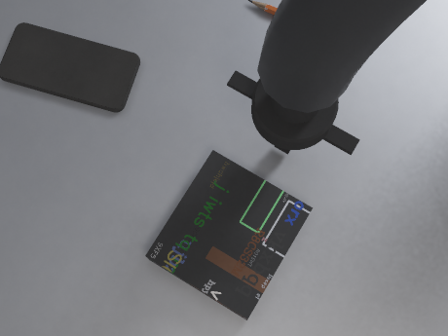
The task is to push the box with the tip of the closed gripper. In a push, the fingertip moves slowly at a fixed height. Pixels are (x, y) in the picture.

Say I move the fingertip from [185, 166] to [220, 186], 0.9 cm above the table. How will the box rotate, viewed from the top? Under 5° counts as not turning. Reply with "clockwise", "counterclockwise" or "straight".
clockwise
